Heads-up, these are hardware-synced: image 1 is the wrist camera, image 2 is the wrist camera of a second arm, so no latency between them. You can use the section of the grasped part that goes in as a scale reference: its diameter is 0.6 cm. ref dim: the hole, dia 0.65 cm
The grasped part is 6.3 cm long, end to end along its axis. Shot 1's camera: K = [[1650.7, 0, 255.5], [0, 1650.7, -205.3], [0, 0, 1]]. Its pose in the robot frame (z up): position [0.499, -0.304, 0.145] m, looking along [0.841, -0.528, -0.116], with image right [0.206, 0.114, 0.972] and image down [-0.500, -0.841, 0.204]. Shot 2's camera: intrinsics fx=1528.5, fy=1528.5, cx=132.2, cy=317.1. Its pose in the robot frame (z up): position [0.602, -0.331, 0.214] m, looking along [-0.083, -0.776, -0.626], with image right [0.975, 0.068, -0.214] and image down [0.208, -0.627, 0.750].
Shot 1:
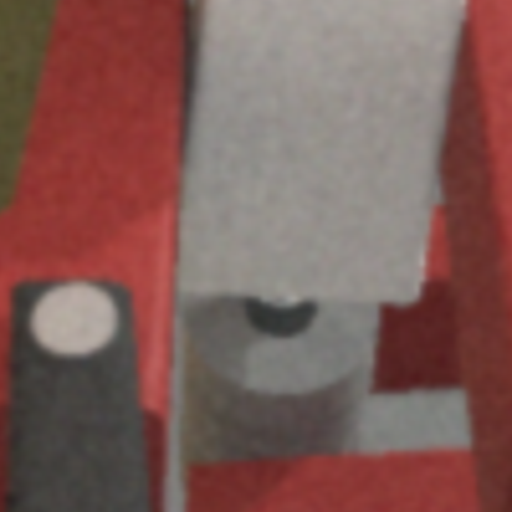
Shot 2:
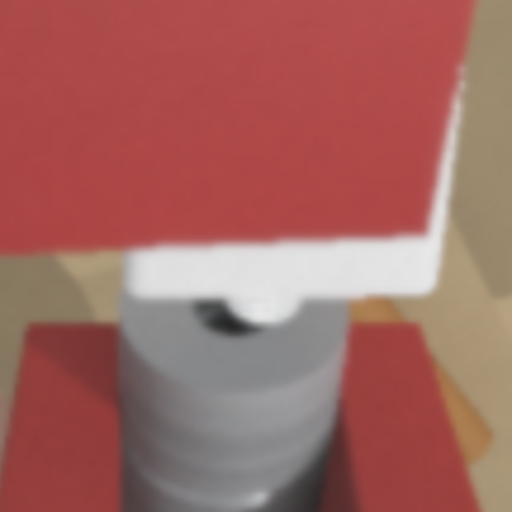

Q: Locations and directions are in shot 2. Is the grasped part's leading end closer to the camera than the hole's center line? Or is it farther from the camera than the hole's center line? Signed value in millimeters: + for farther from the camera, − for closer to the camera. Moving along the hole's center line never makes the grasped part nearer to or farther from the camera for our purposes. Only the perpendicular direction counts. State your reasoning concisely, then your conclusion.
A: Shot 2: tip at x=263, y=294, hole at x=233, y=305
Shot 1: tip at x=280, y=279, hole at x=280, y=307
Let g be the gap along the axis, d the offset away from shot 2's camera, and s the offset to the right in shot 2
s ≈ 2.1 mm
In shot 2 it looks 0.9 mm out along the axis: 0.7 g + 0.72 d - 0.01 s = 0.9
In shot 1 it looks -0.2 mm across the axis (right is positive): -1.0 d + 0.04 s = -0.2
Solving: g = 1.0 mm, d = 0.3 mm
Answer: +0.3
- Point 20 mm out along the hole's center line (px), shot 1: x=291, y=154
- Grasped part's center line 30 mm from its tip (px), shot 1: x=314, y=42
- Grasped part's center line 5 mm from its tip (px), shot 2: x=266, y=248
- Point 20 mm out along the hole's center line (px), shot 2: x=248, y=95
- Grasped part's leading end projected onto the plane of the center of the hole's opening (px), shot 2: x=262, y=305
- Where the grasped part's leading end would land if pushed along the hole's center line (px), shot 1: x=279, y=287

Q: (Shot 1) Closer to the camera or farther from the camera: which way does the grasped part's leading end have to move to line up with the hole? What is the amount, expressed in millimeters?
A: Closer, 2.1 mm
